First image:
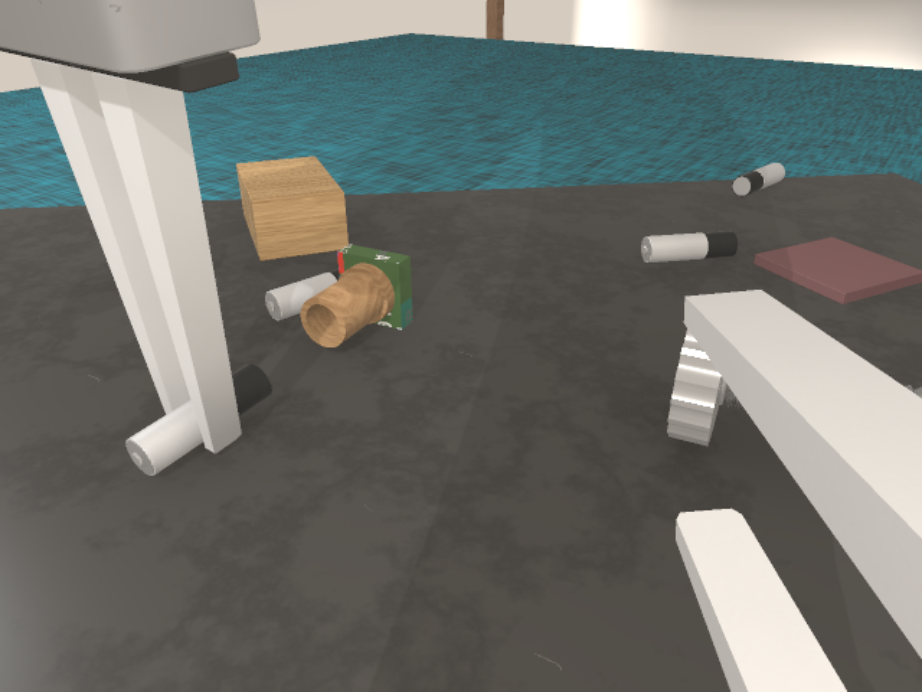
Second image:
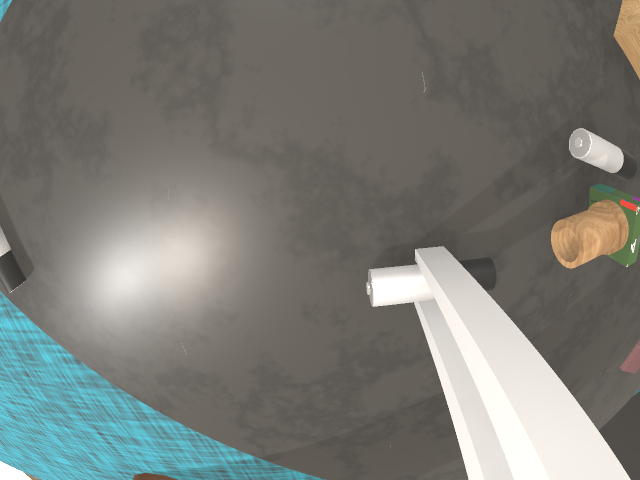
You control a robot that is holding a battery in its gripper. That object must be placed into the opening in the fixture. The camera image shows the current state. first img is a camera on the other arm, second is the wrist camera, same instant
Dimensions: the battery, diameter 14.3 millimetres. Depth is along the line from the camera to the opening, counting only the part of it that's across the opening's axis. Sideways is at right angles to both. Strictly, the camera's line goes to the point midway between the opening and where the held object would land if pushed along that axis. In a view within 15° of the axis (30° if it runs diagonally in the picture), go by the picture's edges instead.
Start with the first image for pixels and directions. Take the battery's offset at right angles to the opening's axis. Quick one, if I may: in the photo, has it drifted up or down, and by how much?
Down, 4 mm
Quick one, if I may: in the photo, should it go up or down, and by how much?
Up, 4 mm
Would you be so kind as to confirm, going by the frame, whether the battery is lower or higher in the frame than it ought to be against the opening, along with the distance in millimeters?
Lower, 4 mm
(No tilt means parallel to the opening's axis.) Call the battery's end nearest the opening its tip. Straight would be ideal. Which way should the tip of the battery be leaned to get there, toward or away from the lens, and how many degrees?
Away from the lens, 9°
